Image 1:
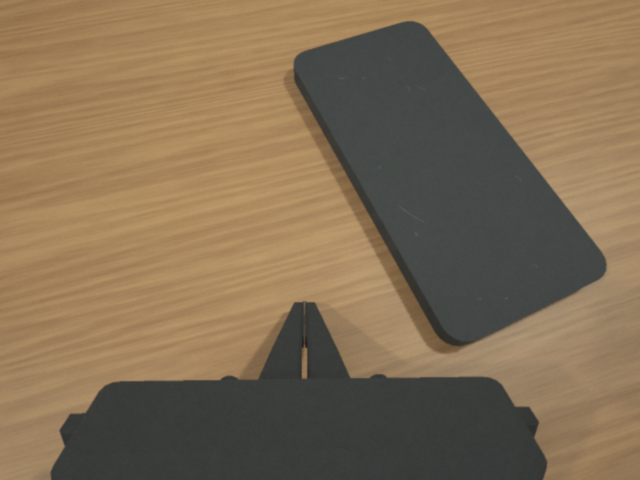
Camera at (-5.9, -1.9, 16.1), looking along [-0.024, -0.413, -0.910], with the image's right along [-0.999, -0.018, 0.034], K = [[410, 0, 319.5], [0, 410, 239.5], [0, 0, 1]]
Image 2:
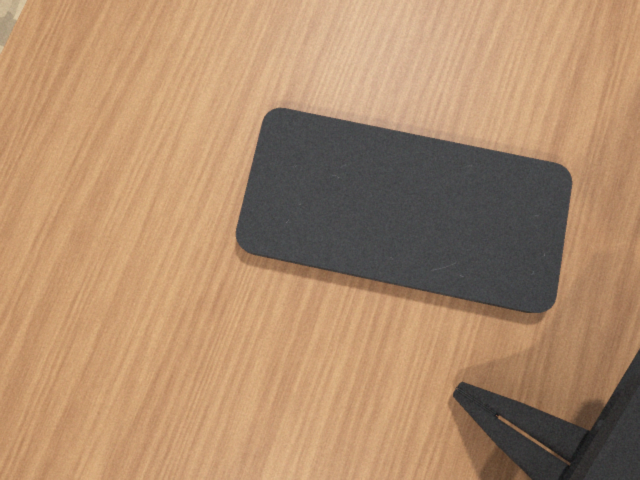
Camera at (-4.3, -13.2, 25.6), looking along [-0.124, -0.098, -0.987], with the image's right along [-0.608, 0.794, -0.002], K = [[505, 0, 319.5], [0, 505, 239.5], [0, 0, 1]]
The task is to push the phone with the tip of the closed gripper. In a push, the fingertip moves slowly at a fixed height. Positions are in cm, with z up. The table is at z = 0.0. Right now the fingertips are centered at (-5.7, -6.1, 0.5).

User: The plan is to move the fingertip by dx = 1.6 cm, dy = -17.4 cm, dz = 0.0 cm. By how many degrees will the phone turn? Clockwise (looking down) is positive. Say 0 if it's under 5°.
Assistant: 0

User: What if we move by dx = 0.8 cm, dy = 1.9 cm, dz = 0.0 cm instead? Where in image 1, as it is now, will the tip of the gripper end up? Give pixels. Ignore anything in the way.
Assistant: (280, 355)
